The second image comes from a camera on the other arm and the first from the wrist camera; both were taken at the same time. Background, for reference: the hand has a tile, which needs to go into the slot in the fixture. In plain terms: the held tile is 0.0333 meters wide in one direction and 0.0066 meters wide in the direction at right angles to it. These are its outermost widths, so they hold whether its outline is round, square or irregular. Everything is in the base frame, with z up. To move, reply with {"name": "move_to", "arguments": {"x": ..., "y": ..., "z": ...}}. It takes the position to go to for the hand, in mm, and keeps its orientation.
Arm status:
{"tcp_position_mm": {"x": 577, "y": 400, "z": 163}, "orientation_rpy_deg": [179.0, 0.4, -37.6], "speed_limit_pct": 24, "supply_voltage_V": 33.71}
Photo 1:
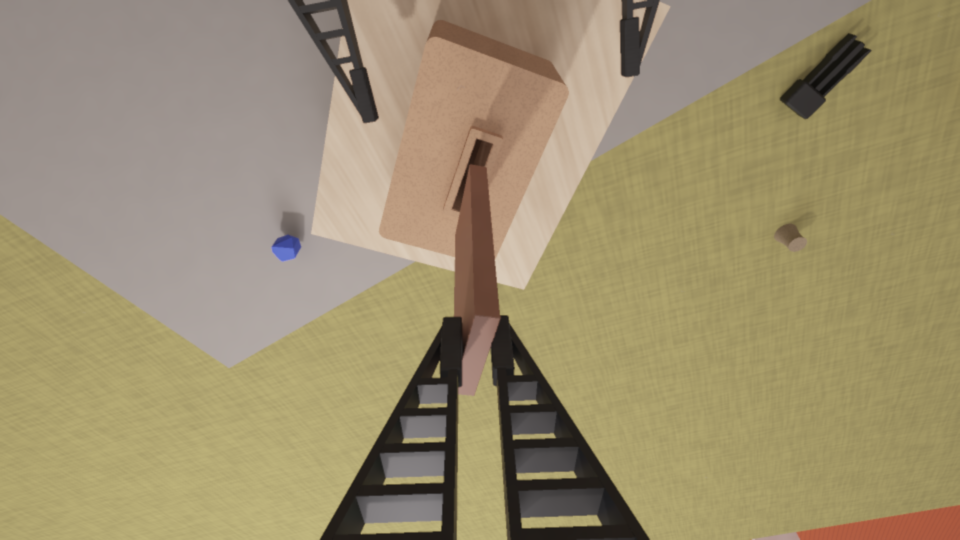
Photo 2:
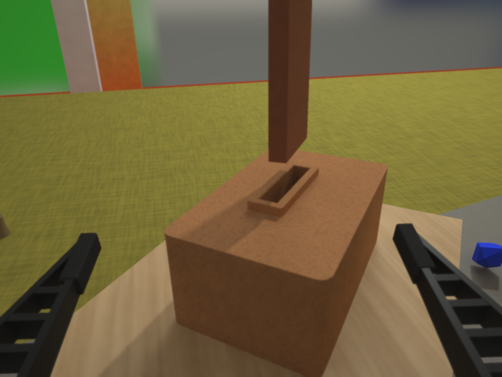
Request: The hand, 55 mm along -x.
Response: {"name": "move_to", "arguments": {"x": 522, "y": 400, "z": 163}}
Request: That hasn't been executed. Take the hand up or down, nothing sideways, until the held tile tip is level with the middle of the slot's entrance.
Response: {"name": "move_to", "arguments": {"x": 577, "y": 400, "z": 151}}
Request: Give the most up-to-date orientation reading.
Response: [179.0, 0.4, -37.6]
